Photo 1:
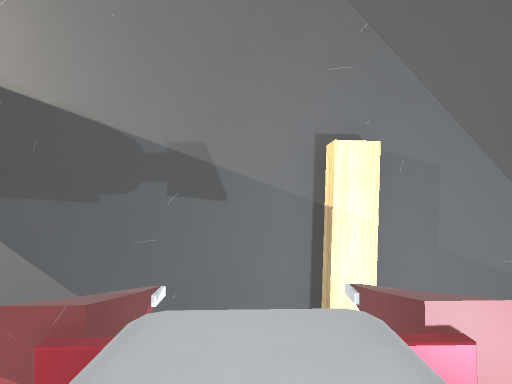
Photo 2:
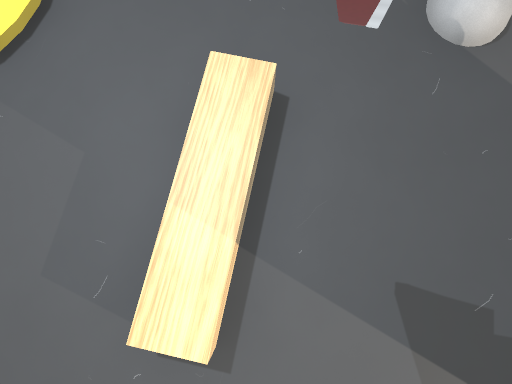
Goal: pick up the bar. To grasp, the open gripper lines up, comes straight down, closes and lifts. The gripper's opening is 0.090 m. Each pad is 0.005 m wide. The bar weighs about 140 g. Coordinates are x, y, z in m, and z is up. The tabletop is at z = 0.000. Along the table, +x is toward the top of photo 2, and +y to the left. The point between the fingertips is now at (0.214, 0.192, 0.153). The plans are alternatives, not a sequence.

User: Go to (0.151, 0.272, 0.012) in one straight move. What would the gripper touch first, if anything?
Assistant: The bar

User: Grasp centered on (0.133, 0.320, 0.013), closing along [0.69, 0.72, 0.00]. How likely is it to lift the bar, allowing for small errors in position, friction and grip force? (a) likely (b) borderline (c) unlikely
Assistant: c

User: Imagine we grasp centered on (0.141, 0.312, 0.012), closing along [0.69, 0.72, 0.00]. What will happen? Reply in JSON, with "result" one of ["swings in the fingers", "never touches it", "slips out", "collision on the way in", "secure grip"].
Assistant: {"result": "slips out"}

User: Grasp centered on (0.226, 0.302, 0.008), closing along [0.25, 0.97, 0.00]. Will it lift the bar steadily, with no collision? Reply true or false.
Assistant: true

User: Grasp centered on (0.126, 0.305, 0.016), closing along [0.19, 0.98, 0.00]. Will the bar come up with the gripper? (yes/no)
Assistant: no

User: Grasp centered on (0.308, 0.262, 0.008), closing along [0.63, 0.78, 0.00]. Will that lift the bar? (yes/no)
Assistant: no

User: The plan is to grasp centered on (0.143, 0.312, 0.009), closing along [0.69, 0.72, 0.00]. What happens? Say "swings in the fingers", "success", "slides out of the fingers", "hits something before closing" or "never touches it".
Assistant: slides out of the fingers

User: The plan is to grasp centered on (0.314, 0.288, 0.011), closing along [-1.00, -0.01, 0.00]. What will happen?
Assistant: A finger hits the bar on the way in.

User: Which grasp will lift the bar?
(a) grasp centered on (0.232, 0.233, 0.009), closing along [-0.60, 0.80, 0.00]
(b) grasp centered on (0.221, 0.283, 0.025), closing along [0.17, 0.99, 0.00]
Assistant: (b)

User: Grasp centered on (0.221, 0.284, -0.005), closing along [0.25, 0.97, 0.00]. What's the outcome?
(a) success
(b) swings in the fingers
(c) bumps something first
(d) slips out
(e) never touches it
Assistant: c
